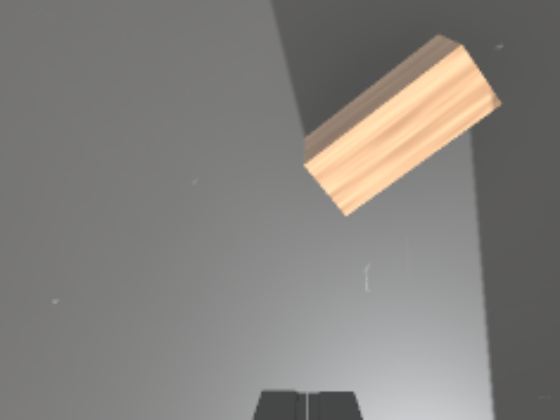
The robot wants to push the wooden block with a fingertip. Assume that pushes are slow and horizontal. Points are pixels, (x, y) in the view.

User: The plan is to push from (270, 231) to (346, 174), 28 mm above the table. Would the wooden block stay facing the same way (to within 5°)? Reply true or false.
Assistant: true
